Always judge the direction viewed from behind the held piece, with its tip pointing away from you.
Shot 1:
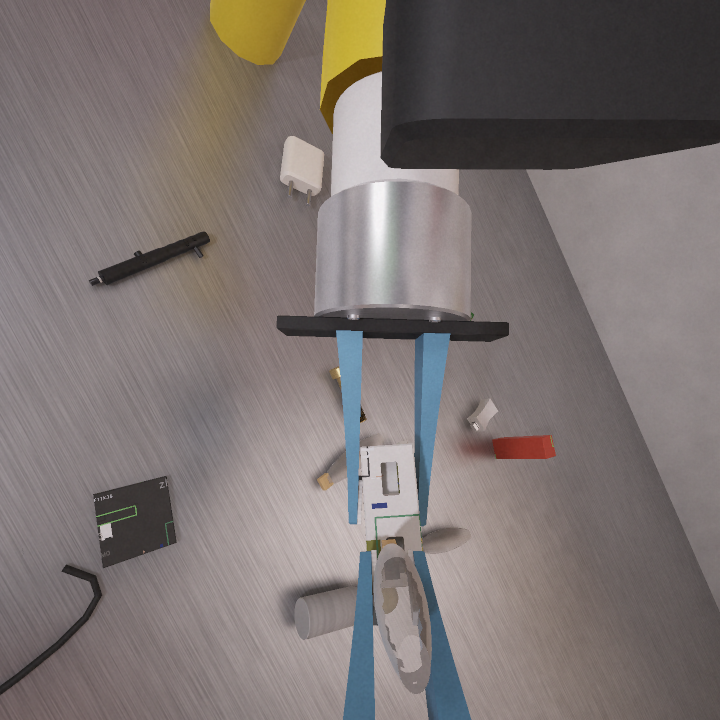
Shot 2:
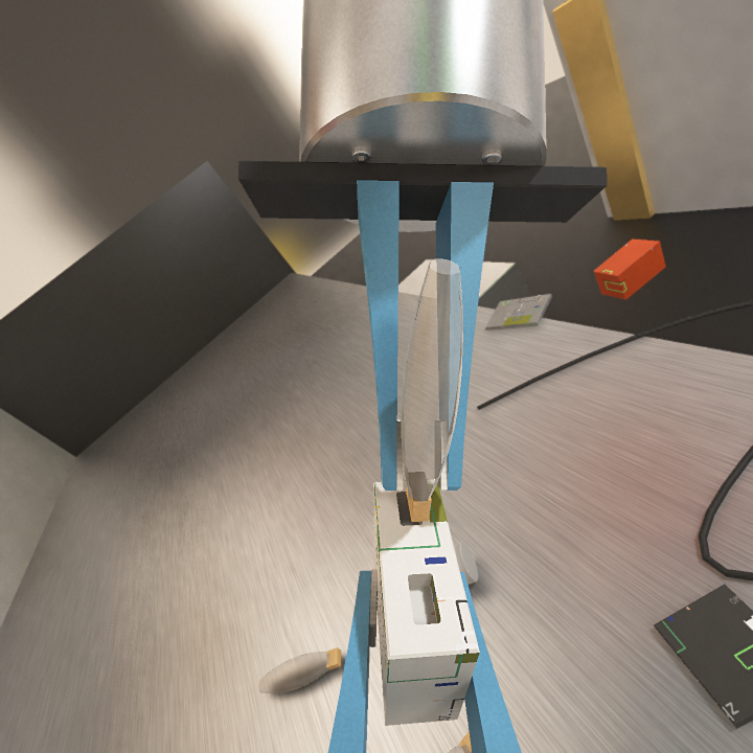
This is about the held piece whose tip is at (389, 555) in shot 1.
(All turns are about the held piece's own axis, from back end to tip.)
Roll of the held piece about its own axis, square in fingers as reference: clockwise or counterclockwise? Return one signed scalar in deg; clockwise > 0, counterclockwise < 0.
-4

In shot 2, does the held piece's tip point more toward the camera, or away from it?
Away
